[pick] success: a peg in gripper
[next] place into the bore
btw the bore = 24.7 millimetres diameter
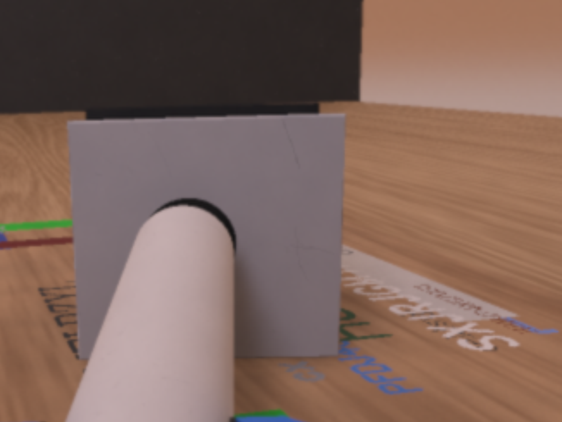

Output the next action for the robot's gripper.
Swing the peg's back end 3° right and 5° up in the image, pivoting on its tip. Shift the peg 1.3 mm right. Then guide it straight in.
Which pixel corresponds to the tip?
(183, 254)
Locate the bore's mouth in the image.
(188, 246)
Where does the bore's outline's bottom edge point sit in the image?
(187, 293)
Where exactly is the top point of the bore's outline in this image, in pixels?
(189, 197)
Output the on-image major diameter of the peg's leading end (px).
100 px
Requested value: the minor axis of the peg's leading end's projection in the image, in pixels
95 px
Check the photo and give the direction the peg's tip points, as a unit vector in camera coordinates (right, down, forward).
[0.10, -0.34, 0.93]
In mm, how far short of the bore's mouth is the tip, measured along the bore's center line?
Unclear from nearly end-on: probably 0 to 19 mm. A side view would help.
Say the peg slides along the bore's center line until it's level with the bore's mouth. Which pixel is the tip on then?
(183, 246)
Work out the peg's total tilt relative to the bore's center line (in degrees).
6°
